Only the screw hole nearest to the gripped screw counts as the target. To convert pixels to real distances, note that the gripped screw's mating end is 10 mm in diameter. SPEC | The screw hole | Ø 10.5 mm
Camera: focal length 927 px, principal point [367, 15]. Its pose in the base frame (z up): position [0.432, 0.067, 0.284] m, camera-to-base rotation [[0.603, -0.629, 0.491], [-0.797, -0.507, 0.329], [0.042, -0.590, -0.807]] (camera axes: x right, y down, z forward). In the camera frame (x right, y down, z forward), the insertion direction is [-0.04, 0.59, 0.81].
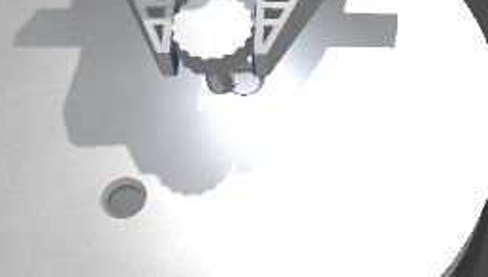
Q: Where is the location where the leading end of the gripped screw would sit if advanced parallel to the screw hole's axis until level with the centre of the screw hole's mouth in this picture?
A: [223, 96]
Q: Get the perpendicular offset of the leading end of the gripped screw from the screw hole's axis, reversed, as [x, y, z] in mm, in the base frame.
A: [9.5, -0.6, 0.0]
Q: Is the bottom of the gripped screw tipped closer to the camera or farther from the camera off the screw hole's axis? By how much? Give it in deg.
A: 0 degrees
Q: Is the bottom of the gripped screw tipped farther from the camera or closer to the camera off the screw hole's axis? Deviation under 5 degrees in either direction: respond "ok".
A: ok
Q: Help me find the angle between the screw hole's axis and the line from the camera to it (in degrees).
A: 33 degrees
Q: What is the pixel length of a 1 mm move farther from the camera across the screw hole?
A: 2.5
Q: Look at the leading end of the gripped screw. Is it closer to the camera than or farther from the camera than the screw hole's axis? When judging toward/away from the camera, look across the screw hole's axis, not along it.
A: closer
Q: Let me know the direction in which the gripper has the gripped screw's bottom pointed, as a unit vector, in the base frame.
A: [0.00, 0.00, -1.00]
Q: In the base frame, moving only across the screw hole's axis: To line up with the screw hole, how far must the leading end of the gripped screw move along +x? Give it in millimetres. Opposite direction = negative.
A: +9
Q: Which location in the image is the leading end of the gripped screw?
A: [221, 82]
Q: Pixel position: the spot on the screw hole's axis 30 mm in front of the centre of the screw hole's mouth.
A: [238, 26]
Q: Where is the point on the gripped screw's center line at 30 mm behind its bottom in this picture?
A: [212, 28]
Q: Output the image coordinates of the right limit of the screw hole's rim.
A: [260, 75]
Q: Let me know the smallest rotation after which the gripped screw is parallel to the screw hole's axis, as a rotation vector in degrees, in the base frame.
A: [0, 0, 0]
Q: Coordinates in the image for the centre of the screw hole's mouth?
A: [244, 78]
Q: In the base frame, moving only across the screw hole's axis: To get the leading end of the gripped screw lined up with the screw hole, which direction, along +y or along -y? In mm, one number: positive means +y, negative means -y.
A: -1
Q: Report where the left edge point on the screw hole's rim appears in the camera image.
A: [228, 80]
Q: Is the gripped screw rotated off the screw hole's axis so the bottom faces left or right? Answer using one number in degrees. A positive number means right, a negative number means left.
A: 0
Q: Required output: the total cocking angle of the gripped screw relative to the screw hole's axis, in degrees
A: 0 degrees
